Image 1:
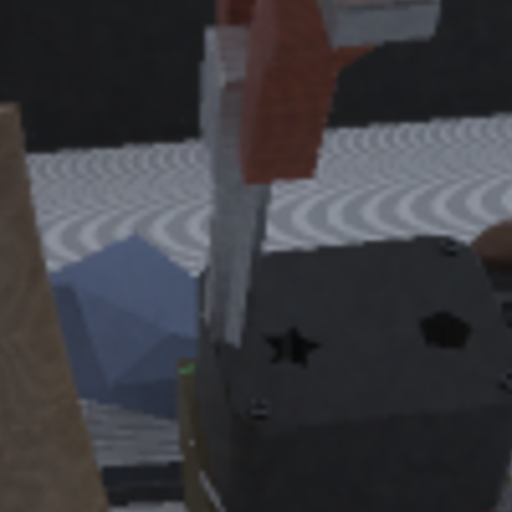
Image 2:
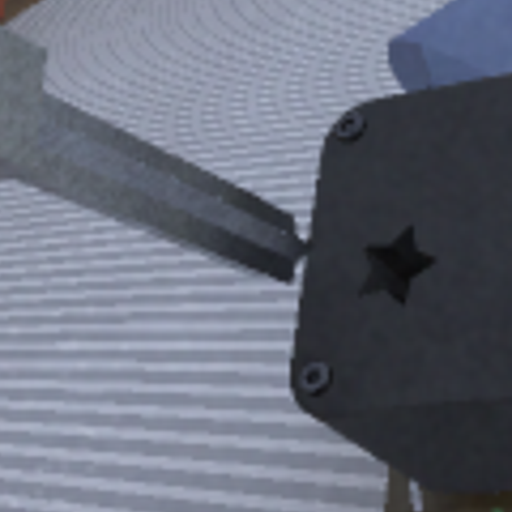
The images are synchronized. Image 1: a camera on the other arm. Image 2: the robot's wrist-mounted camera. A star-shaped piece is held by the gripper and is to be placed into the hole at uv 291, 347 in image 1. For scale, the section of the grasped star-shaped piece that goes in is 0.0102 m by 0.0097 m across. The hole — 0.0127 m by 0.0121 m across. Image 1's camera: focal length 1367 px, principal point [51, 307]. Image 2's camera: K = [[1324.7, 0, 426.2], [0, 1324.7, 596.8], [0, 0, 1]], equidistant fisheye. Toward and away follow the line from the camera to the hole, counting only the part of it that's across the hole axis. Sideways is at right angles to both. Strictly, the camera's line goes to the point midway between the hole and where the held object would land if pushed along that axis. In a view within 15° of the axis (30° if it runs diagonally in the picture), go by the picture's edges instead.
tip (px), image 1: [226, 327]
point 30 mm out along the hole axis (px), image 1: [302, 239]
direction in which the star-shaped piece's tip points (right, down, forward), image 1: [0.05, 0.56, 0.83]
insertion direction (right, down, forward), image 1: [0.05, 0.70, 0.71]
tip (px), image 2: [282, 252]
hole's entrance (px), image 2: [394, 266]
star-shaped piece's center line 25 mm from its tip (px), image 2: [168, 199]
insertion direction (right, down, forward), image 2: [0.45, 0.22, 0.87]
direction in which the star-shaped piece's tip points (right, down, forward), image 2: [0.46, 0.04, 0.88]
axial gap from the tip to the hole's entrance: 7.4 mm
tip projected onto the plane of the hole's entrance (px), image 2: [311, 274]
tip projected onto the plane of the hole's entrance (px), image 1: [225, 352]
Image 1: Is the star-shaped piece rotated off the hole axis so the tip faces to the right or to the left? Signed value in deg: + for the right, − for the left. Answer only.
-2
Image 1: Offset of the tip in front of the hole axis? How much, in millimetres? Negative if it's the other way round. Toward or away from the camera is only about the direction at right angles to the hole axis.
2.9
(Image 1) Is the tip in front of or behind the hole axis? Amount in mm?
2.9 mm in front
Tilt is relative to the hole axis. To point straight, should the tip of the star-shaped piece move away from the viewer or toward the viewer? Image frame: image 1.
toward
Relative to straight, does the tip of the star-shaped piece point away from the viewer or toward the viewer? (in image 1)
away
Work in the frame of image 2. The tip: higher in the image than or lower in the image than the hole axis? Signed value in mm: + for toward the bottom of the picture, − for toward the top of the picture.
8.4
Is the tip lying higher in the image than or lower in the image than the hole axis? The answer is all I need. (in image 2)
lower
